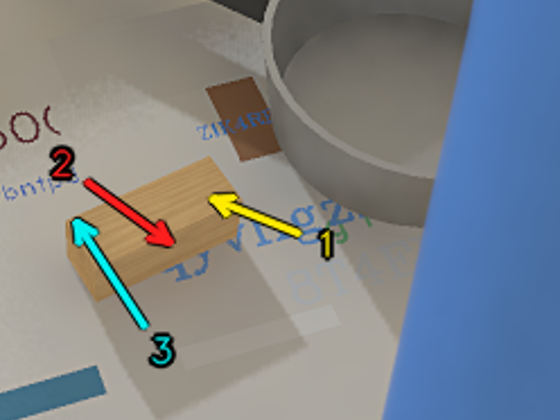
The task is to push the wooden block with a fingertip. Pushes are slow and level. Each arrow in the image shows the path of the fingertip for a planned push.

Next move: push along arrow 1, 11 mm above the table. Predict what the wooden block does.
It slides, and turns counterclockwise by about 20° (seen from above).
